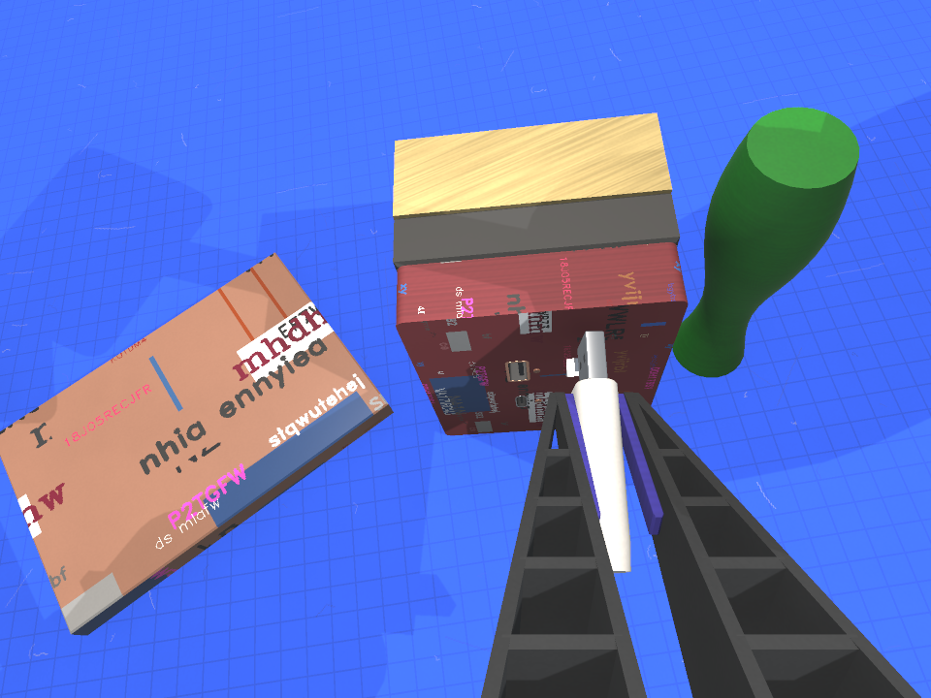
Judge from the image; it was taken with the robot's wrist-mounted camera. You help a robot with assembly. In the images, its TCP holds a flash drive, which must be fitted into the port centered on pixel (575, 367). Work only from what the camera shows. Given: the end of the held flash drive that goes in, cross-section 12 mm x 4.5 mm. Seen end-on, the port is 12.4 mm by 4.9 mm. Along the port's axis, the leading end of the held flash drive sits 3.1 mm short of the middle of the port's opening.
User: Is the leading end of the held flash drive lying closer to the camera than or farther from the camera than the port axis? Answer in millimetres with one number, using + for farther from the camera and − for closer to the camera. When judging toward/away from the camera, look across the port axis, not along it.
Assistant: -22.9

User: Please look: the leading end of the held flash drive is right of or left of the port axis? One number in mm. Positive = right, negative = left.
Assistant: 4.6

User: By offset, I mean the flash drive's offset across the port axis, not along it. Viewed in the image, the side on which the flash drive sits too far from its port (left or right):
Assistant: Right

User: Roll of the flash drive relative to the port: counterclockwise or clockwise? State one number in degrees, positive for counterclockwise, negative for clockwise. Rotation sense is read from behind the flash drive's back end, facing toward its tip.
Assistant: -7

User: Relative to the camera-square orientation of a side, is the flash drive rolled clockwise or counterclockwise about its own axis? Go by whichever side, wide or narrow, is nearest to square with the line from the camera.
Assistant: Clockwise

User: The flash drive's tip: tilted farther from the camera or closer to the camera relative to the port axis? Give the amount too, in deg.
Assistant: 5° closer

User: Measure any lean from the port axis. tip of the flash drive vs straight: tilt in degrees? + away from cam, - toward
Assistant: -5°

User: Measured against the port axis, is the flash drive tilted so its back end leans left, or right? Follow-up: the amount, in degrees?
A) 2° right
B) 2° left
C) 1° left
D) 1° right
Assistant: B

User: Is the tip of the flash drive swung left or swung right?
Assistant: It's swung right.

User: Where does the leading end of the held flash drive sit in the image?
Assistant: (590, 340)

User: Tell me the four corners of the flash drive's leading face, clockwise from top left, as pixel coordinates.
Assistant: (585, 330), (604, 330), (594, 348), (577, 348)

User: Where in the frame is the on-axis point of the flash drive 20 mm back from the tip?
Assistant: (595, 419)

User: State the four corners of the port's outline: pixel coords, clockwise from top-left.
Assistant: (566, 358), (585, 357), (583, 375), (566, 376)

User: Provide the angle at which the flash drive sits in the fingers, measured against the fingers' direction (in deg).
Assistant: 37

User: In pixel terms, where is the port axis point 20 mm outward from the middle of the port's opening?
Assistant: (582, 436)

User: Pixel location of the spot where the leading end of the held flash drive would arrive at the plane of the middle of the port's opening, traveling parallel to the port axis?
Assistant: (588, 328)

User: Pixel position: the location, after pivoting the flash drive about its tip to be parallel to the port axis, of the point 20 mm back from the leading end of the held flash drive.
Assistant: (599, 417)
